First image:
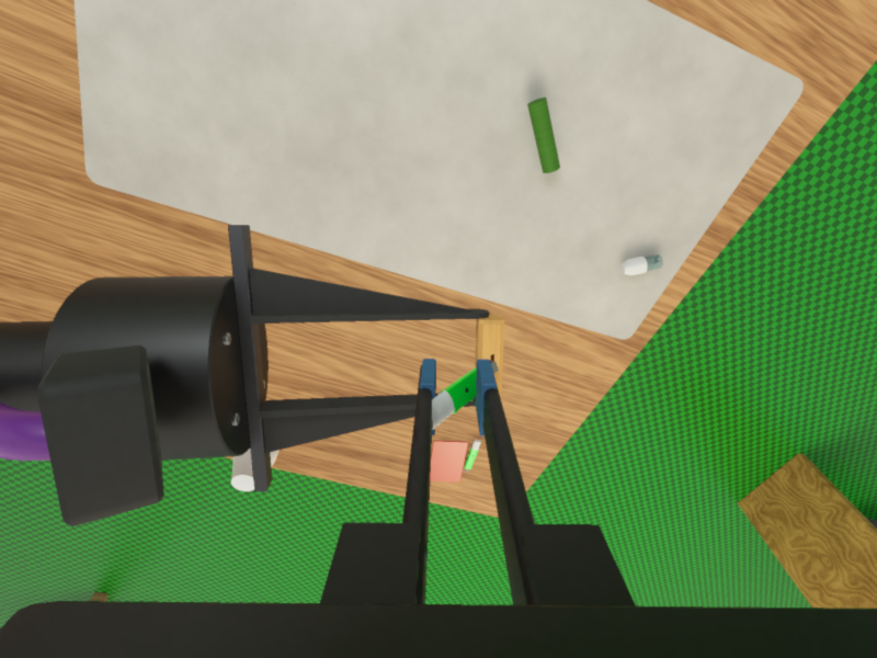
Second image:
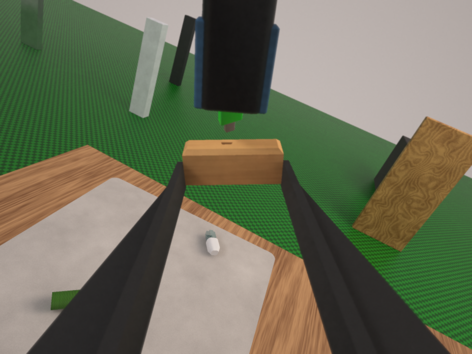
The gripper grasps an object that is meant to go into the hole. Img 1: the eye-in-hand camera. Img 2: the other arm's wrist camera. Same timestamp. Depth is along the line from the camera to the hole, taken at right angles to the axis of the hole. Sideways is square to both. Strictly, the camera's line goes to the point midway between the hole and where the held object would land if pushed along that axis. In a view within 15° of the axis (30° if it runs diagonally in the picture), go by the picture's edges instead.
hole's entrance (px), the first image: (492, 359)
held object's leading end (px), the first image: (495, 365)
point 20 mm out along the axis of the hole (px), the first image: (498, 373)
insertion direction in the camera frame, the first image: [0.01, -0.22, 0.97]
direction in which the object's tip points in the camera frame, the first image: [0.51, -0.23, 0.83]
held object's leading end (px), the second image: (229, 129)
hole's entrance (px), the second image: (226, 143)
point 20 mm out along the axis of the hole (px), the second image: (225, 94)
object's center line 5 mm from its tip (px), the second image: (230, 122)
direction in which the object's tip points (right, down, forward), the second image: [-0.05, 0.44, 0.90]
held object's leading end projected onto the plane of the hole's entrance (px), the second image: (230, 142)
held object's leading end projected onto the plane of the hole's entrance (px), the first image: (494, 362)
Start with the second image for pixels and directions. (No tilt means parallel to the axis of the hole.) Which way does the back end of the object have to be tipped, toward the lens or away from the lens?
Away from the lens
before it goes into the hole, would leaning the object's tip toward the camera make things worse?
no
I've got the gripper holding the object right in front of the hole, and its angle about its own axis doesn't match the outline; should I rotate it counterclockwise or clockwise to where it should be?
Rotate it 22° clockwise.
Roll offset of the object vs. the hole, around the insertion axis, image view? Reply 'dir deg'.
ccw 22
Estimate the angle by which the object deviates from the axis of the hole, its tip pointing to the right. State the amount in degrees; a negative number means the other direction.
-2
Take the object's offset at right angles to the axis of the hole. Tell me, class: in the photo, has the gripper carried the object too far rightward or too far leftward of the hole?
It has carried it too far rightward.
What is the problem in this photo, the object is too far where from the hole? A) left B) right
B
